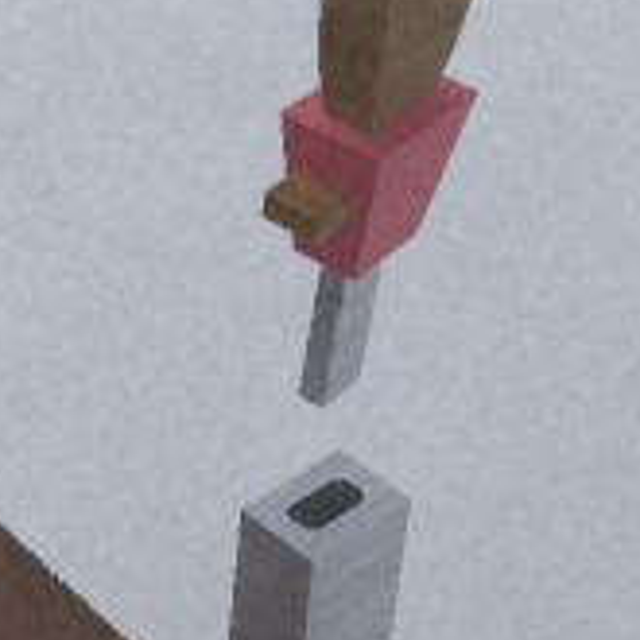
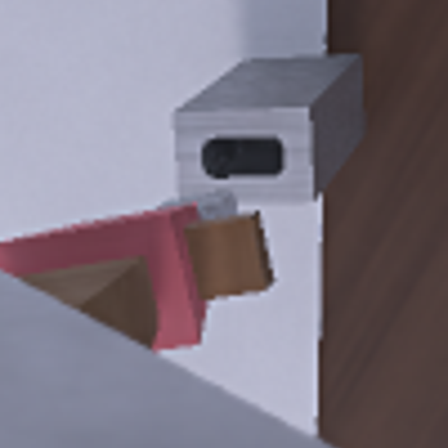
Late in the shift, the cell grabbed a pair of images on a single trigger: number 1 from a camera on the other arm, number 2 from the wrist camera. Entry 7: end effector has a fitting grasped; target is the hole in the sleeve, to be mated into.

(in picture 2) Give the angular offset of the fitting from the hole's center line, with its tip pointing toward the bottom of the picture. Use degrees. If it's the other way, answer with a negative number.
0

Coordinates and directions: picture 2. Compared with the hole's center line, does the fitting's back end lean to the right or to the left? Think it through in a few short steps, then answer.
Tip at [201, 210]
20 mm back along its center line: [122, 268]
If it were straight, that would be at [139, 272]
The difference has a component of 17.8 px to the left
At about 13.69 px/mm, that's 17.8 / 13.69 = 1.3 mm
Its back end leans asin(1.3 / 20) = 4° that way, so its tip points to the right
So: left

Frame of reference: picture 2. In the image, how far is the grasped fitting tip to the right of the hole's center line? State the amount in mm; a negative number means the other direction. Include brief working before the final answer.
Tip at [201, 210], hole at [242, 157]
Gap along the axis ≈ 10.4 mm
Pushed straight in, it lands at [228, 183]
Its miss has a component of 13.4 px to the left
Scale that way ≈ 11.59 px/mm
Offset = 13.4 / 11.59 = 1.2 mm
So: -1.2

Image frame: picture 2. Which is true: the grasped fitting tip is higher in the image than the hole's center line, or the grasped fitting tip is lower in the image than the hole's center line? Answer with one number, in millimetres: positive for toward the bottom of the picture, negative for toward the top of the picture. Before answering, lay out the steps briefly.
Tip at [201, 210], hole at [242, 157]
Gap along the axis ≈ 10.4 mm
Pushed straight in, it lands at [228, 183]
Its miss has a component of 27.3 px toward the bottom of the picture
Scale that way ≈ 11.4 px/mm
Offset = 27.3 / 11.4 = 2.4 mm
So: +2.4

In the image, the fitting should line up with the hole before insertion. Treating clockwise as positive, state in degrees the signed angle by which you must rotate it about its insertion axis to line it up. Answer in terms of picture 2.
+9°

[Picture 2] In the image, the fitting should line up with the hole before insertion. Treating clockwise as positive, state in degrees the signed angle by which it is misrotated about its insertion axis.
-9°
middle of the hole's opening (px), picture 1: [326, 504]
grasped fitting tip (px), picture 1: [329, 385]
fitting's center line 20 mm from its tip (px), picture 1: [365, 182]
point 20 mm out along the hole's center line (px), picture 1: [348, 313]
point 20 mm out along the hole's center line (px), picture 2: [190, 208]
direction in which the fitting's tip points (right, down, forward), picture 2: [0.42, -0.25, 0.87]
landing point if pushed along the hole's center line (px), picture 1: [318, 482]

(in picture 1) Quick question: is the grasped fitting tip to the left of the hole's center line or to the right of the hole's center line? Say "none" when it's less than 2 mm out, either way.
none

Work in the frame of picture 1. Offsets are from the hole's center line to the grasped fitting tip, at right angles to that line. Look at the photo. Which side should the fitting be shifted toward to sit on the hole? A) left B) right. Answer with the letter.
B
